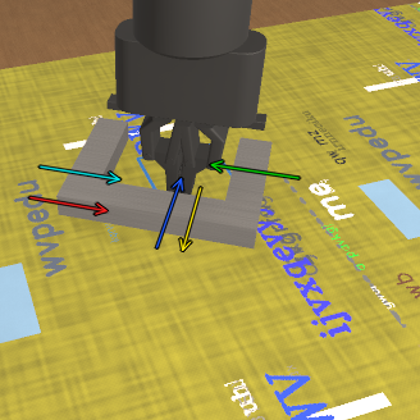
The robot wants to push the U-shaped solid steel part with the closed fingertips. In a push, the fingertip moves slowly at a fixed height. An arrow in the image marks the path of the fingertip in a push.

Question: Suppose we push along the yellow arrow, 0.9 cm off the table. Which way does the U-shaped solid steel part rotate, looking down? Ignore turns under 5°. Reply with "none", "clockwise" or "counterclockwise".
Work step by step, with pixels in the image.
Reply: The push goes from [200, 187] to [182, 250].
In the image, it goes mostly down.
The center of mass is at [165, 186].
The push's line passes right of the center of mass.
Pushing down, right of the center of mass, turns it clockwise.
Answer: clockwise
